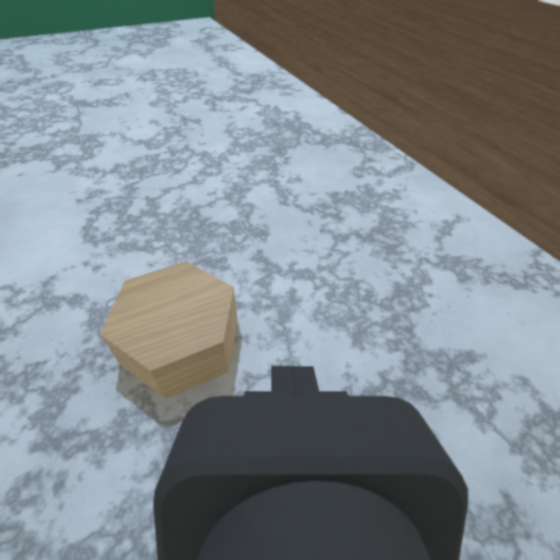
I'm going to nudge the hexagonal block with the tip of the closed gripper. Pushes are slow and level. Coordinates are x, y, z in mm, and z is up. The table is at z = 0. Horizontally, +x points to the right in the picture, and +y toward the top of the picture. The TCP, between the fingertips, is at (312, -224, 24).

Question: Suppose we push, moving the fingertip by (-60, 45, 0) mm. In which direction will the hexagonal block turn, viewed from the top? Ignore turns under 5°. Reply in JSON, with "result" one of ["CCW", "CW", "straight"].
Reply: {"result": "CCW"}

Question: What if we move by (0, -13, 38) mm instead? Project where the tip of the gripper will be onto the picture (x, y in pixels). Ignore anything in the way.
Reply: (297, 365)

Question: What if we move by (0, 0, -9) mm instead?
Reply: (290, 387)

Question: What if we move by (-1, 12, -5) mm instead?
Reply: (288, 363)
